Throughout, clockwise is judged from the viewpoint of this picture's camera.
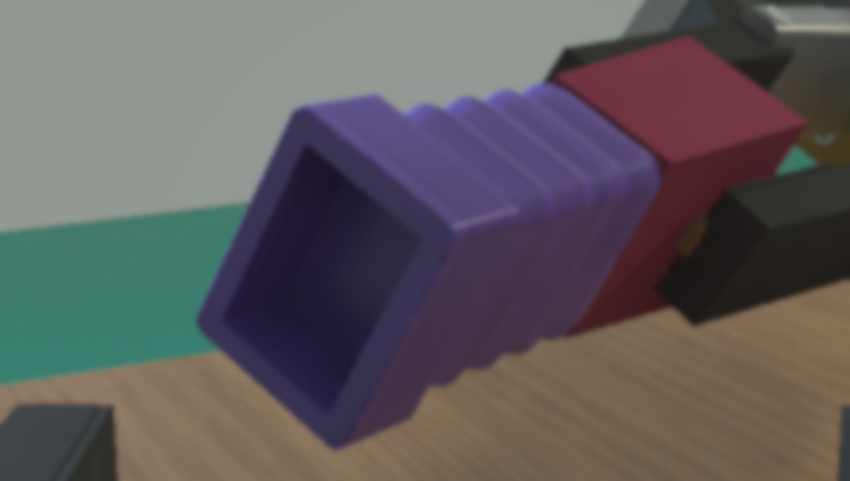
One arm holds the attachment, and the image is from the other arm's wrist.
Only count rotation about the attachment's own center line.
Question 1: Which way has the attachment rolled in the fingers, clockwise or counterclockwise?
counterclockwise
